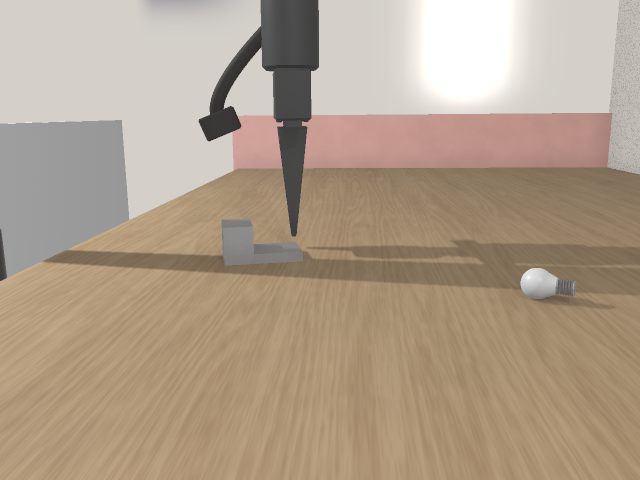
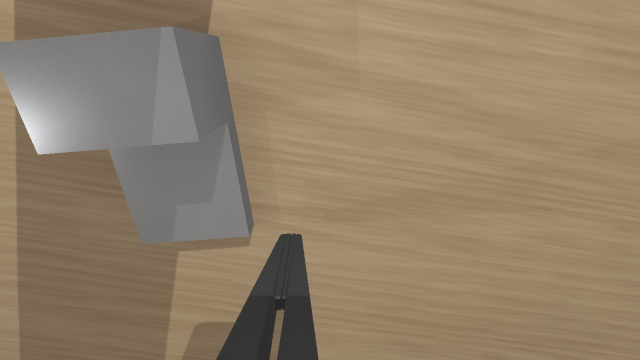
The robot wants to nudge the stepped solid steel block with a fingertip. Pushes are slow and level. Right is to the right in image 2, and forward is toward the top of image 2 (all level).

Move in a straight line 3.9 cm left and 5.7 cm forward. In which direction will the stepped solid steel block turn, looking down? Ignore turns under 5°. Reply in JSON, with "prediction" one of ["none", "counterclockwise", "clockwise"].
{"prediction": "counterclockwise"}
